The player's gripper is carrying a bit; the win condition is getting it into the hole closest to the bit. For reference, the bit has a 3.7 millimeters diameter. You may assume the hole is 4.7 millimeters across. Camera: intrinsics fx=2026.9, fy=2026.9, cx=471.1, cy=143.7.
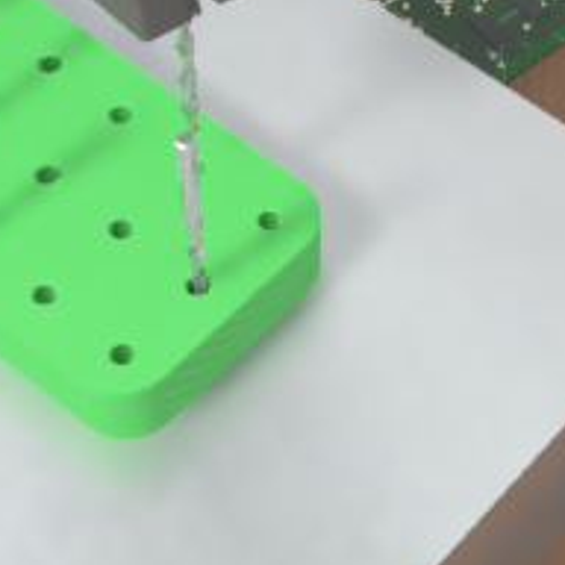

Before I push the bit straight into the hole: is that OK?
Yes. It's lined up and straight, so slide it straight in.
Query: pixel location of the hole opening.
[193, 165]
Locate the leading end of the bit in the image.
[191, 131]
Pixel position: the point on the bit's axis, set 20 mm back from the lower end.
[186, 66]
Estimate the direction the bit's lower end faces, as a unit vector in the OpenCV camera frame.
[-0.06, 0.62, 0.78]
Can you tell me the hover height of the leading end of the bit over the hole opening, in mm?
11.5
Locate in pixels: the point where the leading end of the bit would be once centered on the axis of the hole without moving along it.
[191, 130]
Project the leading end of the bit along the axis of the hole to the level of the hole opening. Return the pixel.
[194, 166]
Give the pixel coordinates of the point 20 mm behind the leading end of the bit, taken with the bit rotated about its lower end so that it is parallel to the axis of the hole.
[186, 66]
